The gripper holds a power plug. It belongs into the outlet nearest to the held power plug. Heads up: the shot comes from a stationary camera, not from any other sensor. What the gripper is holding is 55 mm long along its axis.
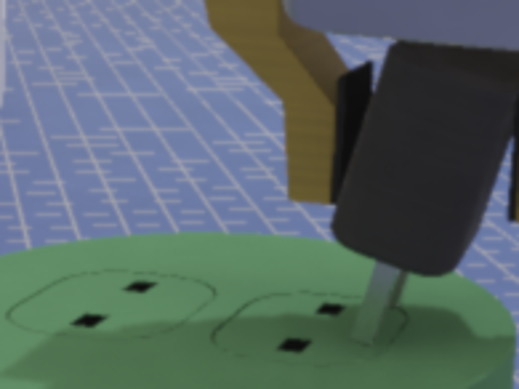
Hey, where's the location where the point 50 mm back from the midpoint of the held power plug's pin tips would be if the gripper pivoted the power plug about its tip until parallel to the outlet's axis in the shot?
(391, 62)
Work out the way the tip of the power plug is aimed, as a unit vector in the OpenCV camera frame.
[-0.33, 0.92, 0.19]
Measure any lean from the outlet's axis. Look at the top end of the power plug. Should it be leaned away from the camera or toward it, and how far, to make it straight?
Away from the camera, 3.8 degrees
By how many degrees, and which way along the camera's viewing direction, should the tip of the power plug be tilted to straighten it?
3.8° toward the camera
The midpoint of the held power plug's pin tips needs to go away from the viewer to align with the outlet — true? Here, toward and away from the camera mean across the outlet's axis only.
No
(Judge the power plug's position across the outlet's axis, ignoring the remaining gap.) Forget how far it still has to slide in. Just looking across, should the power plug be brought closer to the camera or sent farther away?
closer
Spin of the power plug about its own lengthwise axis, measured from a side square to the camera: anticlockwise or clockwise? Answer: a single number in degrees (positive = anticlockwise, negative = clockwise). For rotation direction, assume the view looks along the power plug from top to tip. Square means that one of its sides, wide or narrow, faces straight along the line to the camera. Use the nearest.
-6.1
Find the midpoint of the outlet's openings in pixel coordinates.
(313, 326)
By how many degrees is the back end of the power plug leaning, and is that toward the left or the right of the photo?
14.4°, toward the right.
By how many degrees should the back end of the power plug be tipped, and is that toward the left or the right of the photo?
14.4°, toward the left.
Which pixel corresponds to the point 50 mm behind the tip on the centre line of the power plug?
(458, 77)
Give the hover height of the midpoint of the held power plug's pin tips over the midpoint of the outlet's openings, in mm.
1 mm
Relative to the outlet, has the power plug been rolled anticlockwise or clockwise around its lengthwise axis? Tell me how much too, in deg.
Anticlockwise, 2.7°
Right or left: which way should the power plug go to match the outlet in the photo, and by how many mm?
Left, 12 mm
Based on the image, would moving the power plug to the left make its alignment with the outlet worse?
No
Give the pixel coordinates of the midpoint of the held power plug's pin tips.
(376, 319)
